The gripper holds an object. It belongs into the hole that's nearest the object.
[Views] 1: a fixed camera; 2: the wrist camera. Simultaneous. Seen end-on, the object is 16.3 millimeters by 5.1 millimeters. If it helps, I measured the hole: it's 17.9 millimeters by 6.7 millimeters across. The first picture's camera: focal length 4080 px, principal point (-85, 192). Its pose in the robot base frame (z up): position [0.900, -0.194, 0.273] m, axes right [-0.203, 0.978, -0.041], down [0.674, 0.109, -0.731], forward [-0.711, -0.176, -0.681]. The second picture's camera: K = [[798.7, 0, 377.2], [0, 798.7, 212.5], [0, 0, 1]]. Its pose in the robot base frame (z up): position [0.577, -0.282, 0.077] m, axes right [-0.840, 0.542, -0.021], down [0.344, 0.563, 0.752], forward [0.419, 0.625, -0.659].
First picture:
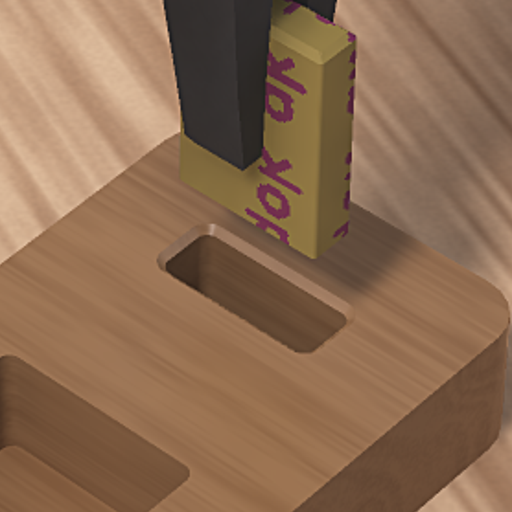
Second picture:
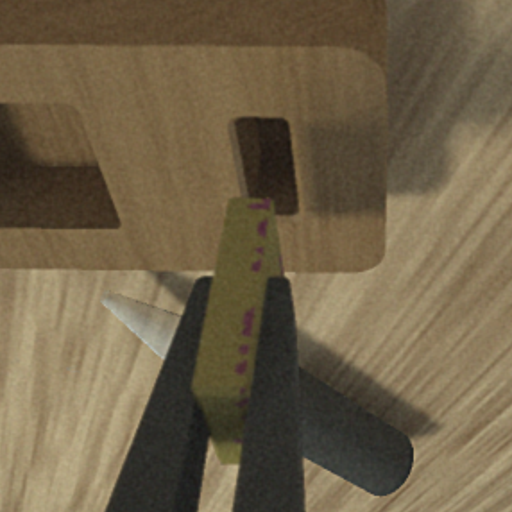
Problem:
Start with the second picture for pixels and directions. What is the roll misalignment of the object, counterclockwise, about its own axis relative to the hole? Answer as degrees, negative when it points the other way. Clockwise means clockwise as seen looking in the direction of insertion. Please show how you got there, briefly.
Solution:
Across its tip, its midline runs from (242, 240) to (276, 240)
Matched to the hole, that would run from (242, 240) to (276, 240)
So it's rolled about 0°
=> 0
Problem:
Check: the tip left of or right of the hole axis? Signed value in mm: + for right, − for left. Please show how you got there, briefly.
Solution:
Tip at (259, 240), hole at (268, 173)
Gap along the axis ≈ 10.4 mm
Pushed straight in, it lands at (268, 177)
Its miss has a component of 1.2 px right
Scale that way ≈ 7.9 px/mm
Offset = 1.2 / 7.9 = 0.2 mm
=> 0.2
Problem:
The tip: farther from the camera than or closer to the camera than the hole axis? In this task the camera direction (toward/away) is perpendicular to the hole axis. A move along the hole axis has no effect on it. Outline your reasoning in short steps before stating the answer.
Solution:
The second picture: tip at (259, 240), hole at (268, 173)
The first picture: tip at (263, 210), hole at (255, 287)
Let g be the gap along the axis, d the offset away from the second picture's camera, and s the offset to the right in the second picture
s ≈ 0.2 mm
In the second picture it looks 8.0 mm out along the axis: 0.73 g + 0.69 d = 8.0
In the first picture it looks 7.1 mm out along the axis: 0.72 g - 0.55 d + 0.43 s = 7.1
Solving: g = 10.3 mm, d = 0.7 mm
=> Farther
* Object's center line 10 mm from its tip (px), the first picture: (265, 129)
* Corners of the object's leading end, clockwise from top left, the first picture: (185, 183), (214, 161), (341, 237), (313, 260)
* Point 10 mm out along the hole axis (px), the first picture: (256, 209)
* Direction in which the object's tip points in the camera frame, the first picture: [0.04, 0.73, 0.68]
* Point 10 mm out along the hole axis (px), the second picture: (259, 233)
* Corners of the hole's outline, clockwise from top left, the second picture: (232, 120), (288, 121), (300, 219), (251, 219)
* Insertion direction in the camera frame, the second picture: [0.02, -0.75, 0.66]
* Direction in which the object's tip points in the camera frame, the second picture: [0.02, -0.75, 0.66]
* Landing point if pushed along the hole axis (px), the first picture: (261, 291)
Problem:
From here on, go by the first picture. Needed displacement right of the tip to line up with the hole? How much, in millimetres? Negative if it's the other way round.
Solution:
-0.6
